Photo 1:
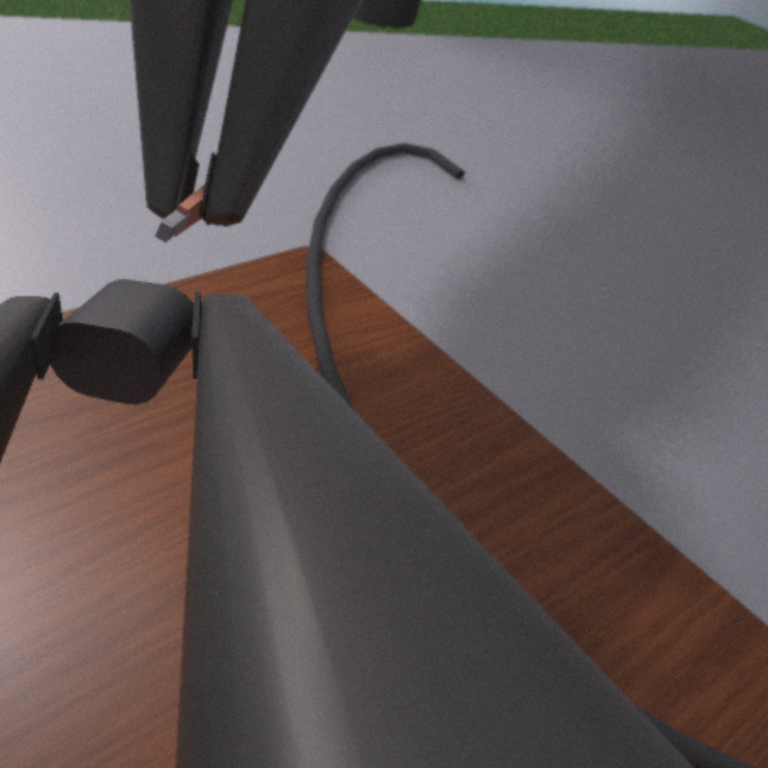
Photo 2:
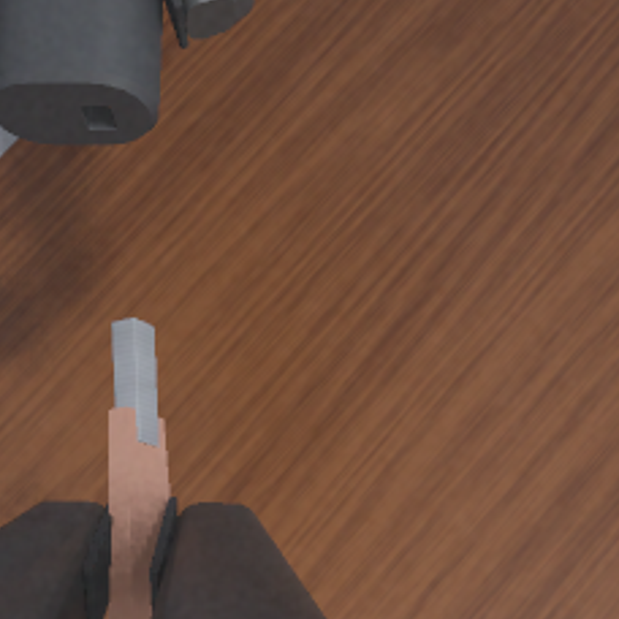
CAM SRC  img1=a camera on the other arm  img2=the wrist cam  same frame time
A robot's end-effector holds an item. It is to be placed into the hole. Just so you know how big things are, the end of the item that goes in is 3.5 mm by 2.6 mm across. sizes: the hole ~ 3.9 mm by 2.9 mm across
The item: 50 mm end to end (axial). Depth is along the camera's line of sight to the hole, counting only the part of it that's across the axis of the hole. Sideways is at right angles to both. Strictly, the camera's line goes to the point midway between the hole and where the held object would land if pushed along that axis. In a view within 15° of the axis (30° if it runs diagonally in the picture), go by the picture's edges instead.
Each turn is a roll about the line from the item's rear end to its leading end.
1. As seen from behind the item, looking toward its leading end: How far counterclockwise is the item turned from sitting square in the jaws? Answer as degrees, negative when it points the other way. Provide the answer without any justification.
+25
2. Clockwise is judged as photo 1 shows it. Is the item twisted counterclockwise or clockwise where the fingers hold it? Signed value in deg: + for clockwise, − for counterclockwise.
+25
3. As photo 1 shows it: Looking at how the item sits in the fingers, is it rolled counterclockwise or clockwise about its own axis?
Clockwise
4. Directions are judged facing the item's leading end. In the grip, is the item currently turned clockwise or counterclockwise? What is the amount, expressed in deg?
Clockwise, 25°
